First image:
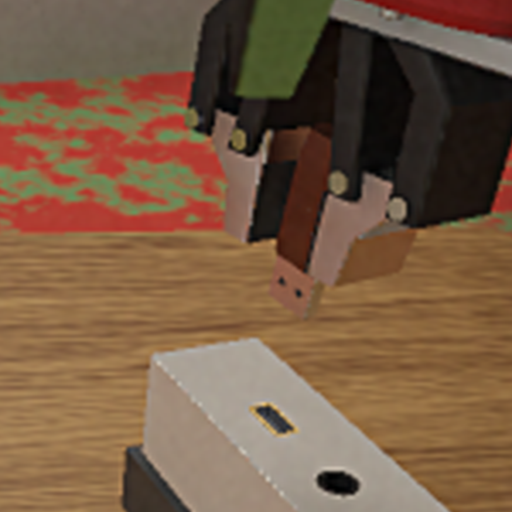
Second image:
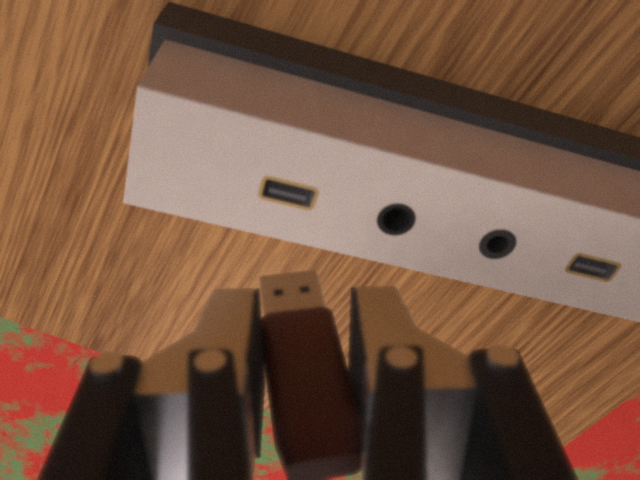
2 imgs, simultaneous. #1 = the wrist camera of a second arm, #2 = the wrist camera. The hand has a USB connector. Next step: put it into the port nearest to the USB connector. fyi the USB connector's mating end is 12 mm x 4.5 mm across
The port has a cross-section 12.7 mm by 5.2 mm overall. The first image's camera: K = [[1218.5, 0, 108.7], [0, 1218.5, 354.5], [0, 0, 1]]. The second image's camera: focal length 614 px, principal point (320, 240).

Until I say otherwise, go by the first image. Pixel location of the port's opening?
(273, 419)
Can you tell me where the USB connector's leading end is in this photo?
(291, 305)
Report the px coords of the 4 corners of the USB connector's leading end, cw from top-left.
(266, 294), (279, 289), (316, 315), (303, 321)
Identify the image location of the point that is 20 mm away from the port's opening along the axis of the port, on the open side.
(284, 347)
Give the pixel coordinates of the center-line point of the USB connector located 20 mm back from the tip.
(311, 231)
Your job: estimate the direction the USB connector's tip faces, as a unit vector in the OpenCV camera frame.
[-0.14, 0.78, 0.61]
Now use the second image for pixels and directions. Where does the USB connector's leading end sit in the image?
(288, 280)
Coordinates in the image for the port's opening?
(288, 193)
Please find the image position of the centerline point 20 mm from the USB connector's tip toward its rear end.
(302, 352)
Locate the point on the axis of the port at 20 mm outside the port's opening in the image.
(285, 241)
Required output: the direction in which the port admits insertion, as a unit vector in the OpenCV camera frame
[0.00, -0.60, 0.80]
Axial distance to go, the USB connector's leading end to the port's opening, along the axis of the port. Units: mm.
32 mm
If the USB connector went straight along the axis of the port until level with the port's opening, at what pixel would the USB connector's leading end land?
(293, 197)
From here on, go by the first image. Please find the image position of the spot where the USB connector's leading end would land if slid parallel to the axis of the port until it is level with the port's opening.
(274, 422)
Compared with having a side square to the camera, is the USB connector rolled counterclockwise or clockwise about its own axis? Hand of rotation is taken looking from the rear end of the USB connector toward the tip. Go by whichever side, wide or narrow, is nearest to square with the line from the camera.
Clockwise
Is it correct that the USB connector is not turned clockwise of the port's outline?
Yes
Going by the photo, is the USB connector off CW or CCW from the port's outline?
It's off 16° CCW.
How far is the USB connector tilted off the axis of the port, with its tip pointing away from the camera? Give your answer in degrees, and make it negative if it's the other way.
+8
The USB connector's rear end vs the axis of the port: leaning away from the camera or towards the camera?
Towards
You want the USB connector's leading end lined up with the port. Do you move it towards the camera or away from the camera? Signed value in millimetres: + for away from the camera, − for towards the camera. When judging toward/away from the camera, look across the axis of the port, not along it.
+2
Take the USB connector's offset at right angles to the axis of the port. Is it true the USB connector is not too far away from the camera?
Yes
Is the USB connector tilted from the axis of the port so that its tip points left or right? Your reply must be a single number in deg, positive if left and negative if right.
+6
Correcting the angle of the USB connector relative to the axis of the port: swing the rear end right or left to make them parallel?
Left
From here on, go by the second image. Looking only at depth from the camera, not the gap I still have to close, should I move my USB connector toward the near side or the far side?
Toward the near side.
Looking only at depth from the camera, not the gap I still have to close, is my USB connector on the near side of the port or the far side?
It's on the far side.
